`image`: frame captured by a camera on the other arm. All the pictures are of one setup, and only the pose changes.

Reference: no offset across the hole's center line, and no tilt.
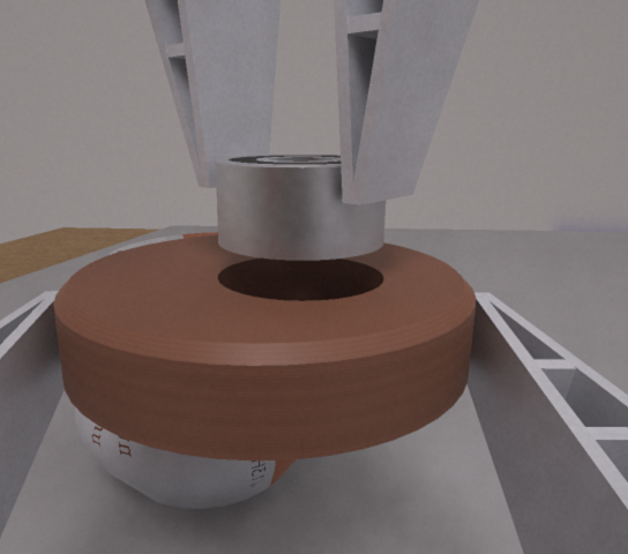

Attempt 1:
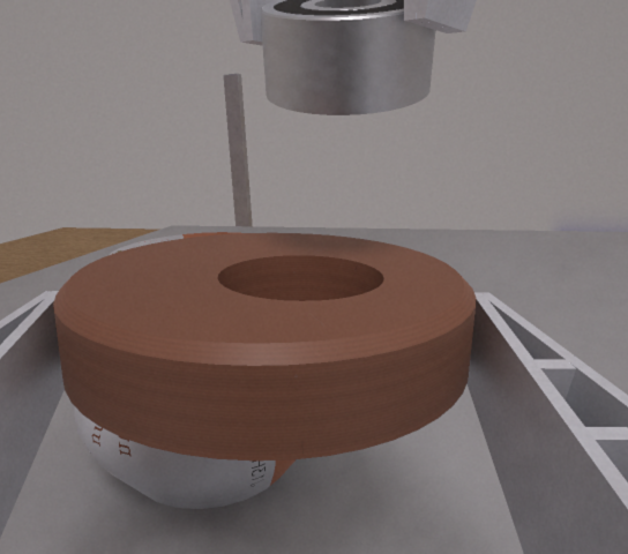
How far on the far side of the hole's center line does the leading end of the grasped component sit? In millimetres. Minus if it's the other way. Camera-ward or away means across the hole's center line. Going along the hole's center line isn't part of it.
9.8
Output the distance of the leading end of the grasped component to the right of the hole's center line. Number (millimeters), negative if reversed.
8.1
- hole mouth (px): (300, 274)

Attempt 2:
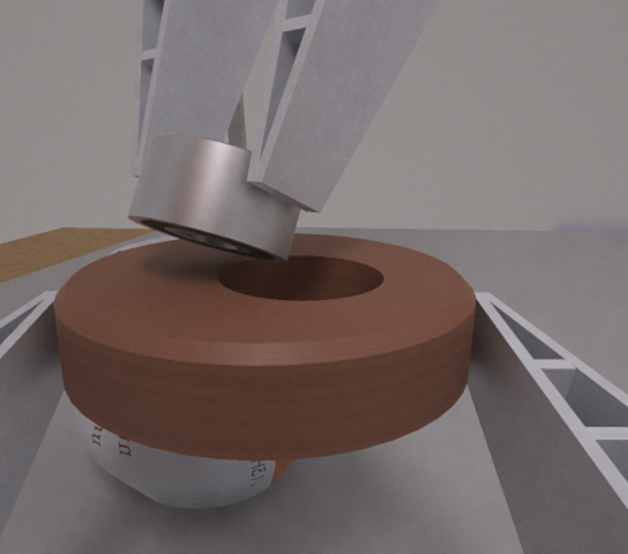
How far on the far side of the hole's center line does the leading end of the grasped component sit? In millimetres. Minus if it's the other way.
1.8
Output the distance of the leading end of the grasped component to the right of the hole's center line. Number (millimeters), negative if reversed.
-17.2
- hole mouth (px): (300, 274)

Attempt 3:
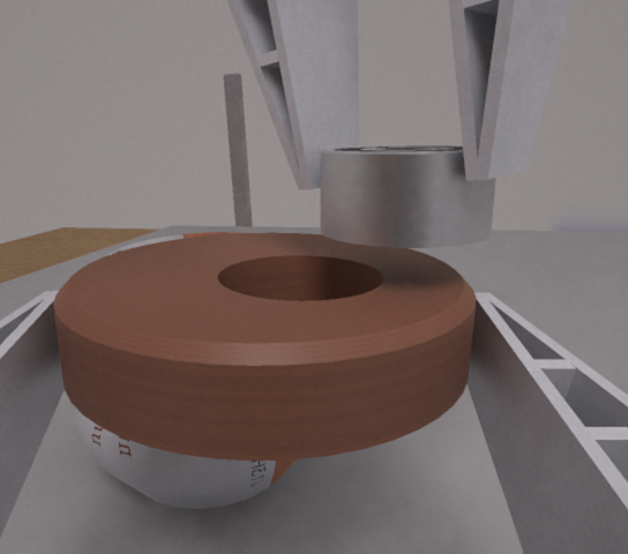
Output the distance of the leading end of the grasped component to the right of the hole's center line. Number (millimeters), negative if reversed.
18.8
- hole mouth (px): (300, 274)

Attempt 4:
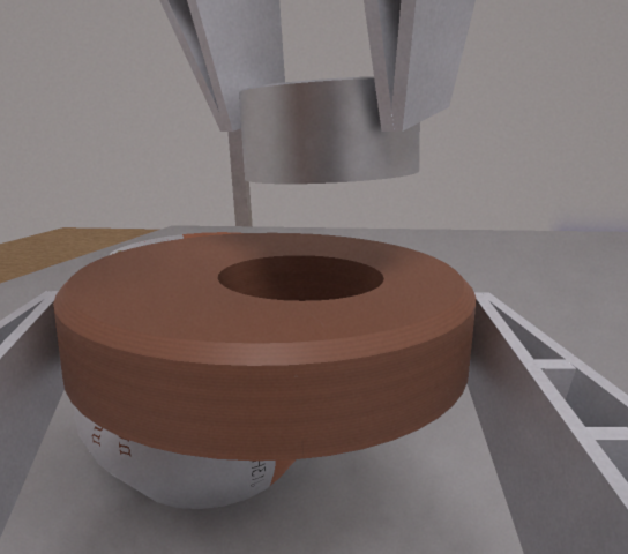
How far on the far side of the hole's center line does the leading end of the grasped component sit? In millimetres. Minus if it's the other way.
-1.2
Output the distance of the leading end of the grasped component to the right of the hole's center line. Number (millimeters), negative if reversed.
5.3
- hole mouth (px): (300, 274)
